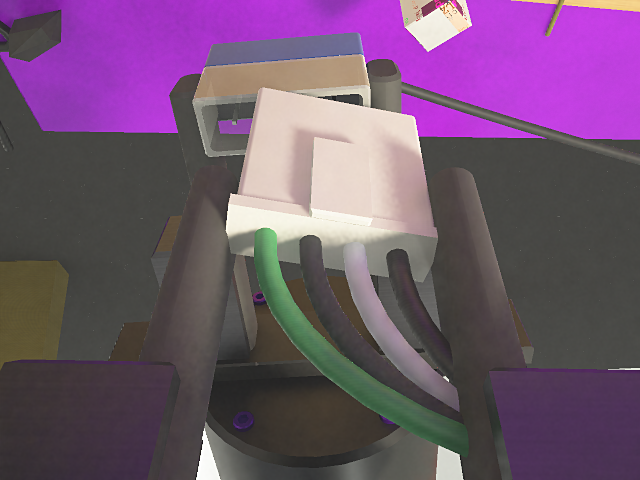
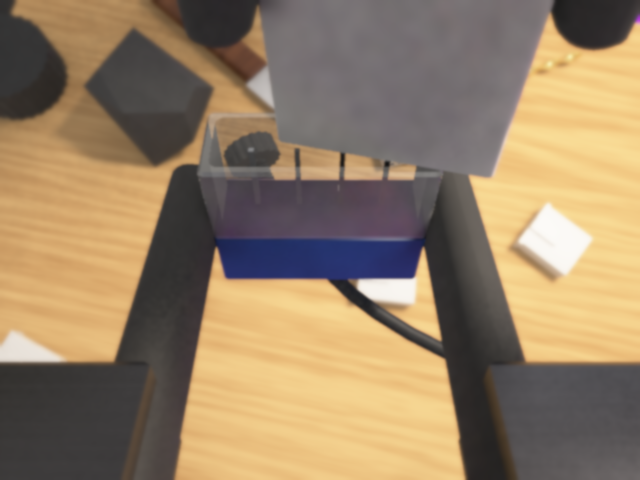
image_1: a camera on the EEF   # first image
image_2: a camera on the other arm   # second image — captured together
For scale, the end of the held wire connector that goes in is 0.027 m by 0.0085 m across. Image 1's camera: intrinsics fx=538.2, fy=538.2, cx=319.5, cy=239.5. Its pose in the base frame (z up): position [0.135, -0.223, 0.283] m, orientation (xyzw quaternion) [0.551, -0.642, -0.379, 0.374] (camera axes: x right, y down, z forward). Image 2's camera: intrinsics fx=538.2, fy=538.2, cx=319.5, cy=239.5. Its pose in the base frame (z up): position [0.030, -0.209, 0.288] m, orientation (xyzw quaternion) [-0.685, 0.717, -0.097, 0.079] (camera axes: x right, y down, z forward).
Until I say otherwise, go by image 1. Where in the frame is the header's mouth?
(284, 123)

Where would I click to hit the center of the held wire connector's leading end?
(333, 122)

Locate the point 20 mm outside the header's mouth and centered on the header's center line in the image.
(279, 192)

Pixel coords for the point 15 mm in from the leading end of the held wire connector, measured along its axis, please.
(333, 176)

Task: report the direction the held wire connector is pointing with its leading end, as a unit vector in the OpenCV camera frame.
[0.02, -0.71, 0.70]

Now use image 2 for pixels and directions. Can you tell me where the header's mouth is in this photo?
(320, 141)

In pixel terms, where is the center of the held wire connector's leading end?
(388, 136)

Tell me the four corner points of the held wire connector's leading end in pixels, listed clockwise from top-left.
(296, 98), (499, 130), (493, 181), (276, 142)

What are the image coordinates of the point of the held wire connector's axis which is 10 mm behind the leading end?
(393, 72)

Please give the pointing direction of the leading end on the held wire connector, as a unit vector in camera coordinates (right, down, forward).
[0.04, 0.55, 0.83]

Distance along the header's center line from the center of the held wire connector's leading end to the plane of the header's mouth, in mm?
1 mm

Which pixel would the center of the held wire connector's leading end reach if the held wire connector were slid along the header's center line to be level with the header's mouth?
(387, 141)

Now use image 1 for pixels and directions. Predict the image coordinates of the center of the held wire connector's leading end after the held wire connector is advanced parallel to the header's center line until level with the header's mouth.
(333, 120)

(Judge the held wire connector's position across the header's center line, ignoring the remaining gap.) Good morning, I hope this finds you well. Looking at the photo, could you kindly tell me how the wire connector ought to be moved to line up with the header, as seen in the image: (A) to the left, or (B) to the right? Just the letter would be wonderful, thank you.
A

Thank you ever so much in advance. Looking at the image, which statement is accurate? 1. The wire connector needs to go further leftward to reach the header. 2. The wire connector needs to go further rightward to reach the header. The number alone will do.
1

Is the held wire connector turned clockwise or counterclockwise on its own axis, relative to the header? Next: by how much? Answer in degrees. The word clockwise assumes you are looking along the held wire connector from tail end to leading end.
15.7° clockwise

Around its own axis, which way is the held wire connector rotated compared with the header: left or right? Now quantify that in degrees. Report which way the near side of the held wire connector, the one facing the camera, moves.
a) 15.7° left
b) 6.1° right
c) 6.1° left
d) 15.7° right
d

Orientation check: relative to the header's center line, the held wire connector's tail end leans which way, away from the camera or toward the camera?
Away

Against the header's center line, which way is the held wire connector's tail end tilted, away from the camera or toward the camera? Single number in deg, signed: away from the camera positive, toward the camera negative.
3.4

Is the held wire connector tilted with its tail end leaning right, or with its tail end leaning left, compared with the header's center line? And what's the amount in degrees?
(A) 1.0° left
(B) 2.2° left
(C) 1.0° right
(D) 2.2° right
B

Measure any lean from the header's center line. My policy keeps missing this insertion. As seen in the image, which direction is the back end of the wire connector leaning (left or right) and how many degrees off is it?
Left, 2.2 degrees

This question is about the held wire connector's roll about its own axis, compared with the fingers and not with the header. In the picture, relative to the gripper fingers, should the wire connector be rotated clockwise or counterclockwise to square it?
It should be rotated counterclockwise.

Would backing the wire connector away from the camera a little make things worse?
No

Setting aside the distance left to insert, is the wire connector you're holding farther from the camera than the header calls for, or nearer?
Nearer

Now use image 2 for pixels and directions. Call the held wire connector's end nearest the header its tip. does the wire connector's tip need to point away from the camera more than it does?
no

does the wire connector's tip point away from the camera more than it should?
yes

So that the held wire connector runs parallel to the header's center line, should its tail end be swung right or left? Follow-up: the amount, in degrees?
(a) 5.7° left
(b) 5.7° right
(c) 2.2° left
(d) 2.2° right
d
